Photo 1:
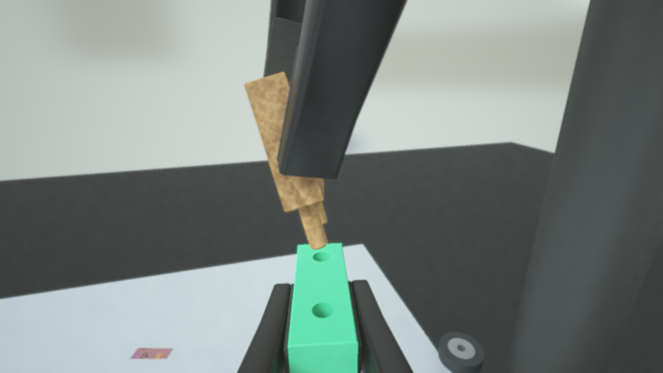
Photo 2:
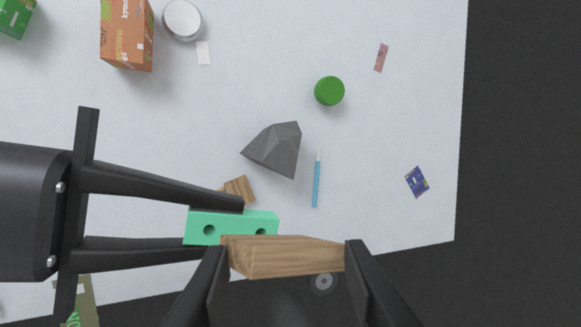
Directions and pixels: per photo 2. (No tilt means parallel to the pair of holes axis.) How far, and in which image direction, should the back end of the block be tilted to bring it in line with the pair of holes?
18.5° to the left

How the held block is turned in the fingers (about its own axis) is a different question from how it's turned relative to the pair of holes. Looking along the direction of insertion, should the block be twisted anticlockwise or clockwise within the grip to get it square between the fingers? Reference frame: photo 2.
anticlockwise

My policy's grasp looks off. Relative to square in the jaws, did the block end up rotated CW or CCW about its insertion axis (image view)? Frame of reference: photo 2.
CW

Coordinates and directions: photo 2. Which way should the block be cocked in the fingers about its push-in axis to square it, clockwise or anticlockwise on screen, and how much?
anticlockwise, 6.5°

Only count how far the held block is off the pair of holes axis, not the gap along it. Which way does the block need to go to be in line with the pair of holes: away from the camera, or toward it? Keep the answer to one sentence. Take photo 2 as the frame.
It needs to go toward the camera.

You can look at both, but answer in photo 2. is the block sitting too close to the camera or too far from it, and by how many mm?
too far from the camera, 2.8 mm

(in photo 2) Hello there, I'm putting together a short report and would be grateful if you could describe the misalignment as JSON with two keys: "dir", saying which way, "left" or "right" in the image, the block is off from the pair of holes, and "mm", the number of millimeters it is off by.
{"dir": "right", "mm": 5.7}

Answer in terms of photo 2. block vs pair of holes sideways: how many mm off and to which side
5.7 mm, right

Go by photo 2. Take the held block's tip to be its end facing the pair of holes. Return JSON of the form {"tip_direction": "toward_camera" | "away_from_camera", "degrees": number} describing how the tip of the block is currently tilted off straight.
{"tip_direction": "away_from_camera", "degrees": 8.2}
